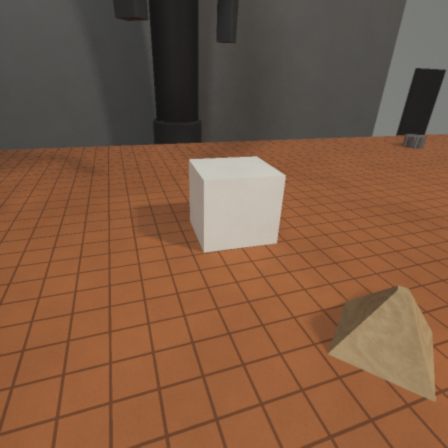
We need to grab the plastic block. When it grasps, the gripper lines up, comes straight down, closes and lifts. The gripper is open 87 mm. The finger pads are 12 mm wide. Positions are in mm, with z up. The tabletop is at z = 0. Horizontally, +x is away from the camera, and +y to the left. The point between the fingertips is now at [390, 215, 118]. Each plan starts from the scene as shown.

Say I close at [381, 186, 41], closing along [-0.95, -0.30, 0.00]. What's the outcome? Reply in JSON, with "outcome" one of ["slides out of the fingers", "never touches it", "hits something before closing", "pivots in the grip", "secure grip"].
{"outcome": "secure grip"}

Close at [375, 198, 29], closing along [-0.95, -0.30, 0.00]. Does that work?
Yes

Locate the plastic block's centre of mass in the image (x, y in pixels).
[232, 200]

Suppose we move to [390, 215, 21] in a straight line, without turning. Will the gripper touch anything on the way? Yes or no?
No

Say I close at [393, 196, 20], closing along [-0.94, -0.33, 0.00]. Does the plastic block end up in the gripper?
Yes.

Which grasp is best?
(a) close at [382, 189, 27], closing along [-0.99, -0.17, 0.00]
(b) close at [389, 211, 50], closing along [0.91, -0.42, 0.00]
(a)

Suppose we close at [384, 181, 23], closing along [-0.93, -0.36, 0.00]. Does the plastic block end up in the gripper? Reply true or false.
true

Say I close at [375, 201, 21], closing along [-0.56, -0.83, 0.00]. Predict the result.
It slips out as the fingers close.

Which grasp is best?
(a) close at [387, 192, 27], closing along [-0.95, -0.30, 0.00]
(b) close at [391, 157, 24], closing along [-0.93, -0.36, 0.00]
(a)
